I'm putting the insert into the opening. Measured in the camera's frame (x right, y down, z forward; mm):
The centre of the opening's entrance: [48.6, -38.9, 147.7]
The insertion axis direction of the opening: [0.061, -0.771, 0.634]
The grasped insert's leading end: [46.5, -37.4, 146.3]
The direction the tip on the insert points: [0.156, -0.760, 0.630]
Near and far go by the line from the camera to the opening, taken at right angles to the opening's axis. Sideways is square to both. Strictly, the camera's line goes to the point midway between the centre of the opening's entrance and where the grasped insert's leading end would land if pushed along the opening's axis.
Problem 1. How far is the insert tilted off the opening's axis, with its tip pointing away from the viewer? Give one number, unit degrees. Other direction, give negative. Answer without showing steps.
+2
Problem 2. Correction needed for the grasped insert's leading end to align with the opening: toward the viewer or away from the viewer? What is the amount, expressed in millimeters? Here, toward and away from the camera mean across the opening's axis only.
Away, 0.8 mm
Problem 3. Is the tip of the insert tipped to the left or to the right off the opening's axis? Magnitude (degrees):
Right, 5°
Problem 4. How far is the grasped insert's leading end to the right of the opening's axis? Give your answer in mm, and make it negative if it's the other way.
-1.7
